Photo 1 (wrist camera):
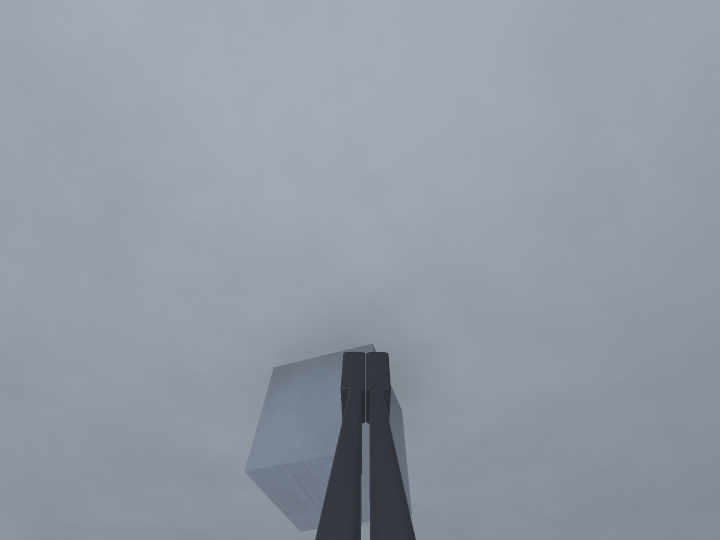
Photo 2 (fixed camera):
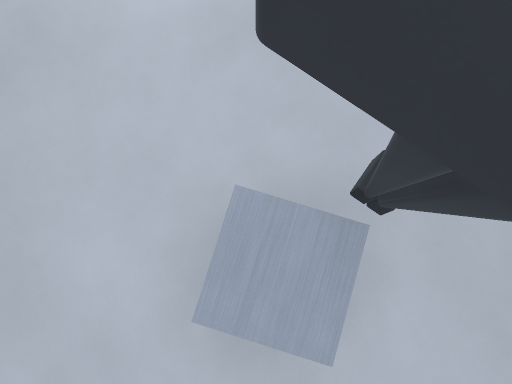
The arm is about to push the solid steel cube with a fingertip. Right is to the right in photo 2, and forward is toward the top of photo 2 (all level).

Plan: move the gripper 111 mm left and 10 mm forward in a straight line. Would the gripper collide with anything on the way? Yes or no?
Yes
